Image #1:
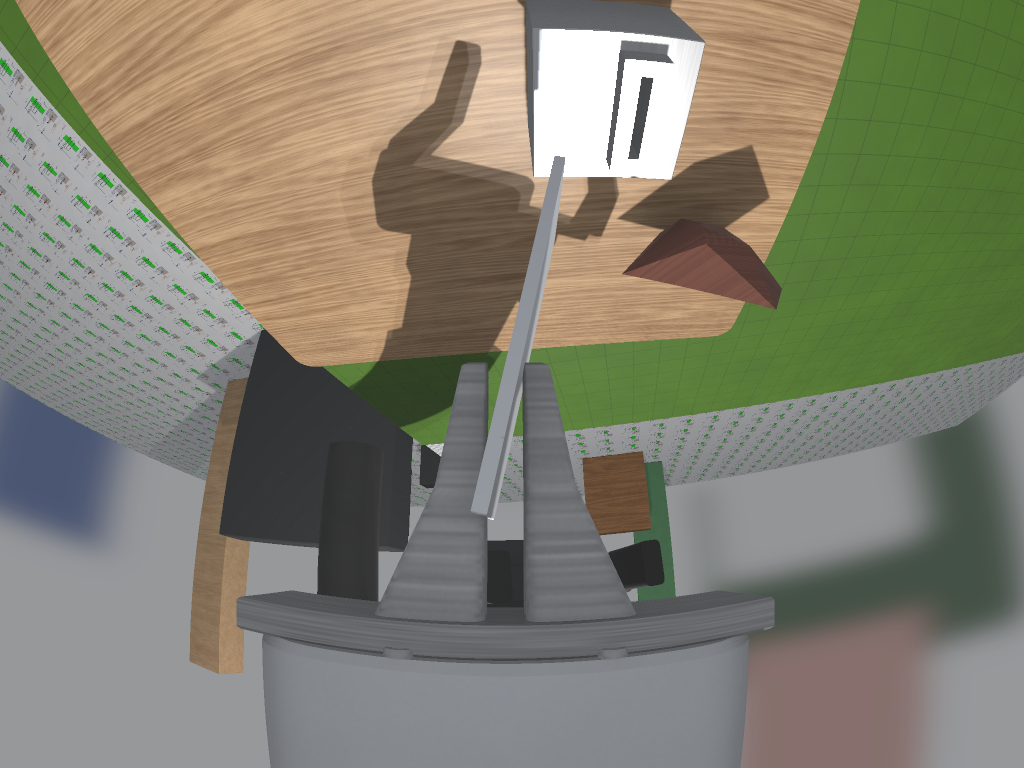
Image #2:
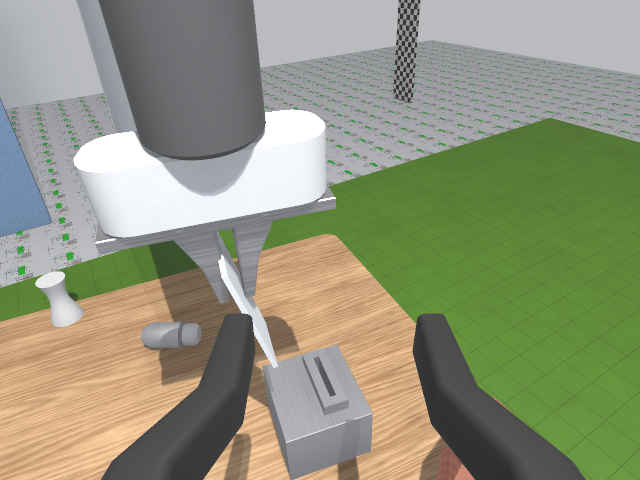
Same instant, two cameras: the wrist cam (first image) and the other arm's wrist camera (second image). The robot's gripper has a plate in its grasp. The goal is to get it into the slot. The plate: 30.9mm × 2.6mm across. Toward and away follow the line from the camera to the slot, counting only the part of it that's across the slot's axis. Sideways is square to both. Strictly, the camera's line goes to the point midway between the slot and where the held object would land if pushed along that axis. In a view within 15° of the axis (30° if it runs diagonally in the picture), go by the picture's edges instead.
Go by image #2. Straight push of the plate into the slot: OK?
Not yet. Tilt the plate's tail end 12 degrees to the right and 10 degrees away from the viewer, pivoting on its leading end. Twist it 3 degrees anticlockwise, as seen from its tail end. Move the plate 31 mm to the right and 8 mm away from the viewer. Then push it straight in.
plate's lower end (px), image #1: (555, 200)
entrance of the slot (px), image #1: (640, 120)
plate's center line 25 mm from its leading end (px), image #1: (537, 281)
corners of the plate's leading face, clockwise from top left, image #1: (554, 154), (565, 156), (555, 238), (546, 236)
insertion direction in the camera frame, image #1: [-0.02, -0.88, 0.47]
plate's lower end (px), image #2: (269, 344)
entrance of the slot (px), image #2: (324, 375)
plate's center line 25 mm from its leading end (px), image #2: (255, 319)
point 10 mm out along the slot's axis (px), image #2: (323, 364)
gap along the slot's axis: 41 mm
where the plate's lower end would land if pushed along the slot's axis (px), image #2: (276, 392)
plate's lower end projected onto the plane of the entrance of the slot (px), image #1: (542, 121)

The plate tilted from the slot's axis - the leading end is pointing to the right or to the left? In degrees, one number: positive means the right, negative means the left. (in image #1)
15
